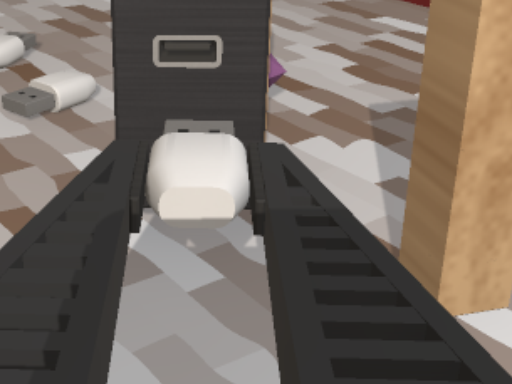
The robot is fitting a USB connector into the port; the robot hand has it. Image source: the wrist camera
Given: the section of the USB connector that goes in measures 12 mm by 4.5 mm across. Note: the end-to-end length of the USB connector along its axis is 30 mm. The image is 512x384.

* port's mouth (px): [187, 51]
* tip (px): [199, 131]
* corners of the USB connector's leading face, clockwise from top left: [165, 119], [233, 120], [232, 144], [165, 142]
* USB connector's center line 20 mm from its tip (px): [197, 178]
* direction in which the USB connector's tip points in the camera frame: [0.05, -0.41, 0.91]
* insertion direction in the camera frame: [0.04, -0.42, 0.91]
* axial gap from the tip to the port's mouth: 34.4 mm
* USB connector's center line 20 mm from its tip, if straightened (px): [197, 180]
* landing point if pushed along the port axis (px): [200, 71]
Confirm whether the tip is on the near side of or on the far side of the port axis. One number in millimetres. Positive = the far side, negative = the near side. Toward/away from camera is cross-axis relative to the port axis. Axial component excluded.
4.2
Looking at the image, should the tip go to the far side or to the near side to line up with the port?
near side
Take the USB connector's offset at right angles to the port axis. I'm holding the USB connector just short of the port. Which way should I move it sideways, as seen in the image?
Left.
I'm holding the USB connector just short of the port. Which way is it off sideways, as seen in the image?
Right.
